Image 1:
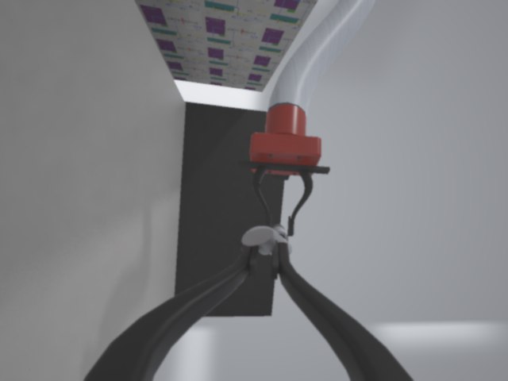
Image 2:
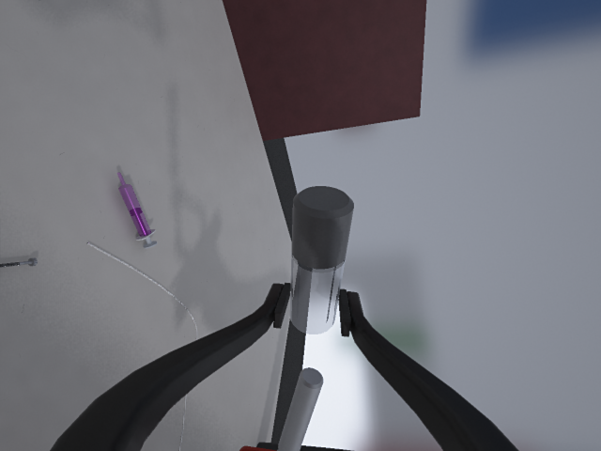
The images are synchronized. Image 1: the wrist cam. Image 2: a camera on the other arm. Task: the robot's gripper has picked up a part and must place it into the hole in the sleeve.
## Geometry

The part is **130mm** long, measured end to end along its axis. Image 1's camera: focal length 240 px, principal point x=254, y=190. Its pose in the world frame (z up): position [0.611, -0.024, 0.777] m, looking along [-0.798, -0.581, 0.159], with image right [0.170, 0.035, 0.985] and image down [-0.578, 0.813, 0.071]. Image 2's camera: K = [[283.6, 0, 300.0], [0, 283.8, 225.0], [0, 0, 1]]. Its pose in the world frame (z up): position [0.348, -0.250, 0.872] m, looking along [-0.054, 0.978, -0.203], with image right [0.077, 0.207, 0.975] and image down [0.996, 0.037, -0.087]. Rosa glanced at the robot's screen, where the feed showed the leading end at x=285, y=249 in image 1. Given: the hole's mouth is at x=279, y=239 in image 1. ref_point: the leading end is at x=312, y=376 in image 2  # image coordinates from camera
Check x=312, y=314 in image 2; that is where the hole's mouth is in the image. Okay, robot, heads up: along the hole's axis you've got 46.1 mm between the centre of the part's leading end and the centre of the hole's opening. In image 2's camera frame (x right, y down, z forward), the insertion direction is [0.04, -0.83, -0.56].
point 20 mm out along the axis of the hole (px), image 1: x=280, y=243
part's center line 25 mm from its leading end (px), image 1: x=282, y=248
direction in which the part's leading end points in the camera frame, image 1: [0.20, 0.27, 0.94]
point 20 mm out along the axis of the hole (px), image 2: x=309, y=342
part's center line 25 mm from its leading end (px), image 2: x=301, y=409
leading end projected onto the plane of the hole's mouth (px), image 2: x=319, y=318
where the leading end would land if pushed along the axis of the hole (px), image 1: x=282, y=238
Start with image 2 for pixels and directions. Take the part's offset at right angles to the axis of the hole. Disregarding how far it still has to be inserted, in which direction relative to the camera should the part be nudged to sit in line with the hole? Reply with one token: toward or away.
away
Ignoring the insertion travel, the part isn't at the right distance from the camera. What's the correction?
Move it farther from the camera.
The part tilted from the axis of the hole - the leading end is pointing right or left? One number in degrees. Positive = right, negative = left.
9
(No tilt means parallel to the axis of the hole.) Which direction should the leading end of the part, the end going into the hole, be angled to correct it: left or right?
left
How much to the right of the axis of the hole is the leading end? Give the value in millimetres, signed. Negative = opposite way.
3
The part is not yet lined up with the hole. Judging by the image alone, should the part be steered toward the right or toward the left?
Toward the left
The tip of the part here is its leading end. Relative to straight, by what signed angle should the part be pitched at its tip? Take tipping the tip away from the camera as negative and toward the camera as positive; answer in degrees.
+15°
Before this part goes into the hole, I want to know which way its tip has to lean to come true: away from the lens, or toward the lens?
Toward the lens
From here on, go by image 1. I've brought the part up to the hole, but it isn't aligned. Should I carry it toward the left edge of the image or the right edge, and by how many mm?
The left edge, 3 mm
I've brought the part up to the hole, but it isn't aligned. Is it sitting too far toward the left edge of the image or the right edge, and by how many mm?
The right edge, 3 mm
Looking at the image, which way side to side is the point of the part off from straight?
Right
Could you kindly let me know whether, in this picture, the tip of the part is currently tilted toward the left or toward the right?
The tip is tilted toward the right.
